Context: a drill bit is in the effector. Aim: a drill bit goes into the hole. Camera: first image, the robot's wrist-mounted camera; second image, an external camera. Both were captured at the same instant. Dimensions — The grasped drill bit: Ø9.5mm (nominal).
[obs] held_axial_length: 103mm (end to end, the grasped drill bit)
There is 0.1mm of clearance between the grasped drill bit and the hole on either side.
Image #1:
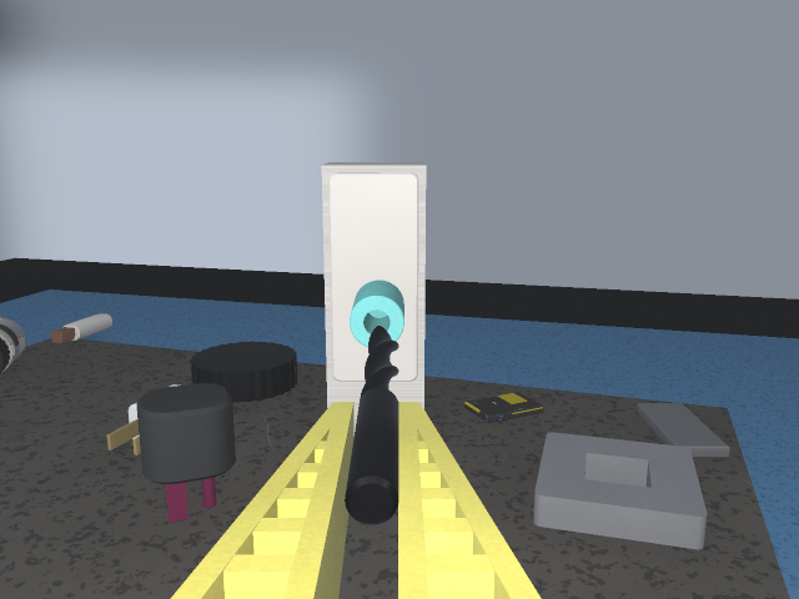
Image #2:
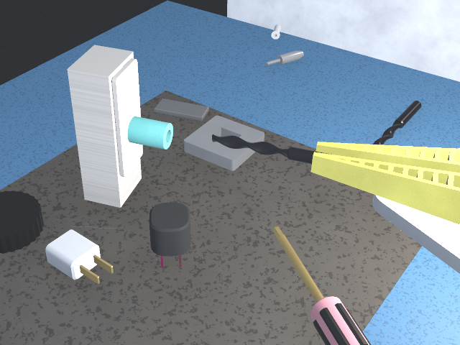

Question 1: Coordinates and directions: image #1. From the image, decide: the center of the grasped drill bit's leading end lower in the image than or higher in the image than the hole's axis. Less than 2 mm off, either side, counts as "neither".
higher

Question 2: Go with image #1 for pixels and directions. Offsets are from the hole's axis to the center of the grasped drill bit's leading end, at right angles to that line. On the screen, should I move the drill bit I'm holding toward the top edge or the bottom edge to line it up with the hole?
bottom

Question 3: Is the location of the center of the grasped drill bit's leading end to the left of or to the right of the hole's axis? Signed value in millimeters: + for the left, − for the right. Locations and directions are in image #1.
-4
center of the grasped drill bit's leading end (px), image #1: [384, 338]
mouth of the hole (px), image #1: [376, 322]
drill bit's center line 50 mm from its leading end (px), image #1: [379, 394]
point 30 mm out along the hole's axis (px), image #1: [373, 346]
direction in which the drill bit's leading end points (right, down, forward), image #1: [0.00, -0.23, 0.97]
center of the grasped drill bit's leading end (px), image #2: [213, 138]
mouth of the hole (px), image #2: [168, 136]
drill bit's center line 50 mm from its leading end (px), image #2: [279, 150]
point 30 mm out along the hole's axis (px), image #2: [206, 143]
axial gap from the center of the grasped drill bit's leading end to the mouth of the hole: 34 mm
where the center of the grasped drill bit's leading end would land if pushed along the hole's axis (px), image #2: [170, 129]
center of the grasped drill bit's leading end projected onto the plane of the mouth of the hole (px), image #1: [386, 312]
